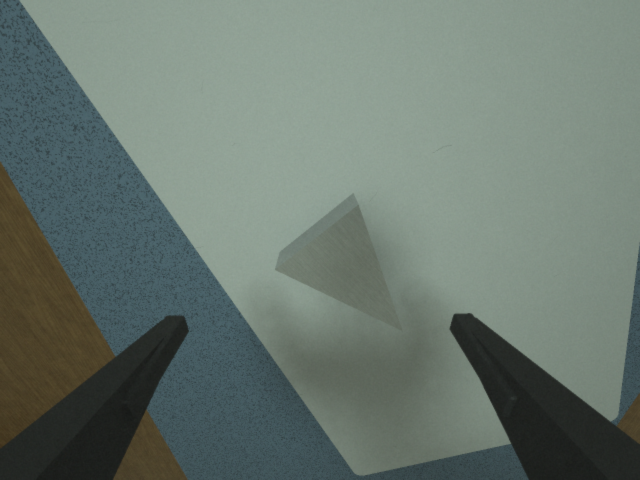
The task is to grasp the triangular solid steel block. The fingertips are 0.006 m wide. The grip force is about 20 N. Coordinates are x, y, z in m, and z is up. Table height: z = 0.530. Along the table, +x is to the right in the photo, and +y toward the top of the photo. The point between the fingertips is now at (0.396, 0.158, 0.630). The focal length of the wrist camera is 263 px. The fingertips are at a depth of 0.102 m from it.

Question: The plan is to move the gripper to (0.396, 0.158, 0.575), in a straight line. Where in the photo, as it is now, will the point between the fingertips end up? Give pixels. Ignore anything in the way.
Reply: (318, 253)

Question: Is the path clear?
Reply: Yes.
